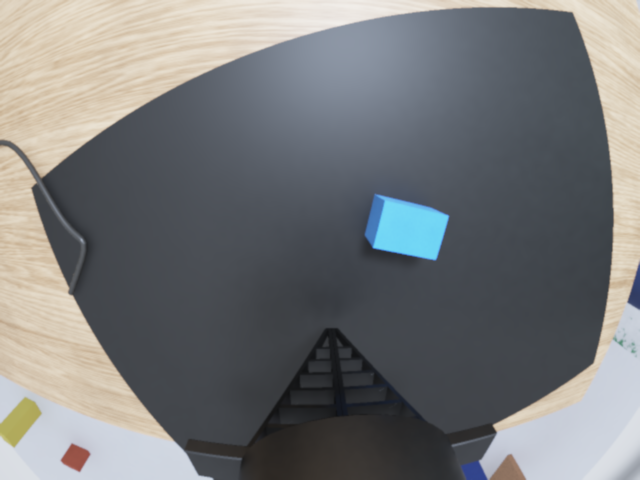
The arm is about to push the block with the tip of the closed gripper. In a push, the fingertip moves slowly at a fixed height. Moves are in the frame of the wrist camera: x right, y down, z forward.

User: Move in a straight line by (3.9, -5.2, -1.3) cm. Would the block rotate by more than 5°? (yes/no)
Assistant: yes

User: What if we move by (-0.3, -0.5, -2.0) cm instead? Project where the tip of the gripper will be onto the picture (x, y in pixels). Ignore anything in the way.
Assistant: (326, 333)
